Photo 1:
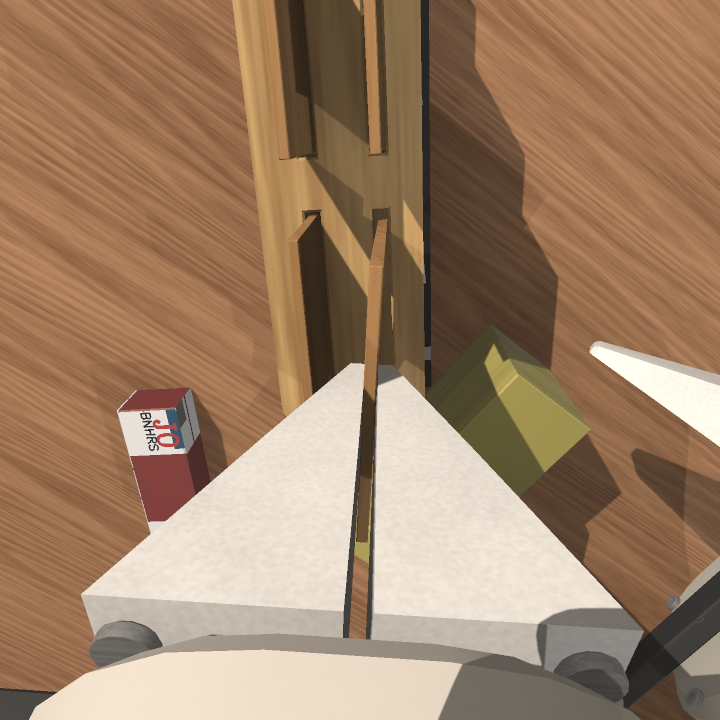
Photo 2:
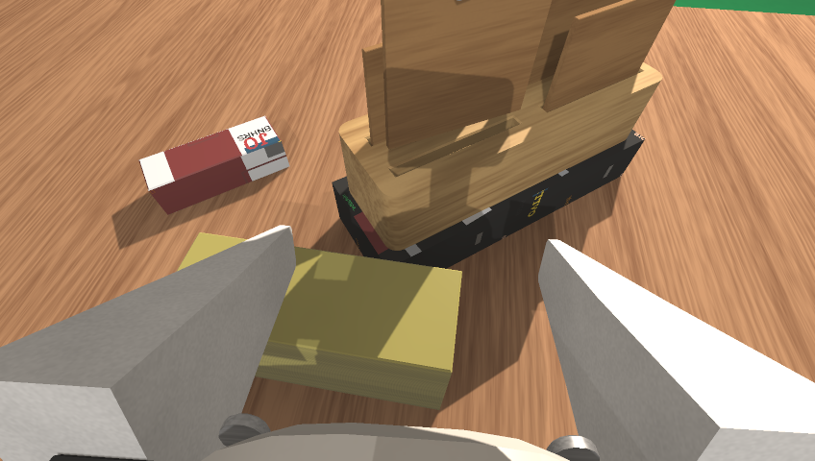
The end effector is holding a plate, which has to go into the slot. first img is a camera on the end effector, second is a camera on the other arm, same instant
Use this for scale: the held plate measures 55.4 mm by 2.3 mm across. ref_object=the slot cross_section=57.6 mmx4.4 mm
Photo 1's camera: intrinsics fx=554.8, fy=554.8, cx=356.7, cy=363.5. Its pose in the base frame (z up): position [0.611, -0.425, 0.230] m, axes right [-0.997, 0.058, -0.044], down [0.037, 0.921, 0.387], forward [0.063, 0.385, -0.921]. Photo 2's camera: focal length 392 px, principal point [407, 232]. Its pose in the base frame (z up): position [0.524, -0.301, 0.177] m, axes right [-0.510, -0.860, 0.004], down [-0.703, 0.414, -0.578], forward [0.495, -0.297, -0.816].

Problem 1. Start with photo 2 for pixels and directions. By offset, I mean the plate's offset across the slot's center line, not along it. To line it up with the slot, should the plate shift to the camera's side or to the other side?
the camera's side

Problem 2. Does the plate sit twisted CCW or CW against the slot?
It sits twisted 5° CW.

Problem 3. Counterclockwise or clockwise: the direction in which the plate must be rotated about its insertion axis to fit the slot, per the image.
counterclockwise

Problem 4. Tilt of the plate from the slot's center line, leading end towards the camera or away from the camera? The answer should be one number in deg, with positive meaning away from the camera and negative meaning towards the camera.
-1

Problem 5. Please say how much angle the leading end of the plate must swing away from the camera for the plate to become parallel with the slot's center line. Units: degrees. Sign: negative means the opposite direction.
1

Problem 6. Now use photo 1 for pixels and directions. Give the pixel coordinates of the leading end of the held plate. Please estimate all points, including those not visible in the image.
[377, 319]

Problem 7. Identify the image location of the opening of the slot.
[384, 310]

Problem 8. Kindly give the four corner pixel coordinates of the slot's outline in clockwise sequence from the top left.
[371, 209], [388, 208], [394, 398], [380, 398]

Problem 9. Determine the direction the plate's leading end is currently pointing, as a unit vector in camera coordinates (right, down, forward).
[0.06, -0.37, 0.93]

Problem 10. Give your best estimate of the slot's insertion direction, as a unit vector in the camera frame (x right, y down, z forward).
[0.04, -0.39, 0.92]

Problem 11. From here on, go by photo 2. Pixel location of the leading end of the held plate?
[456, 127]

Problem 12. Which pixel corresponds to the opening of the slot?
[458, 144]

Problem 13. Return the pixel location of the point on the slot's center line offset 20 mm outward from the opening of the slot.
[464, 99]

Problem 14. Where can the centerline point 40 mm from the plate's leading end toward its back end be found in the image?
[472, 14]

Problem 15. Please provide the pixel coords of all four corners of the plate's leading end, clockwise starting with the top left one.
[386, 145], [516, 106], [520, 110], [389, 149]

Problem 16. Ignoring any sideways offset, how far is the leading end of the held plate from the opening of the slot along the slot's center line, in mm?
7.0 mm

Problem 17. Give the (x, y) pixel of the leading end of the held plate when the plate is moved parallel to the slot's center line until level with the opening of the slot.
[454, 141]

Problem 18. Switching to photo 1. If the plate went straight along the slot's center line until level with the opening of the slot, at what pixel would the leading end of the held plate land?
[377, 312]
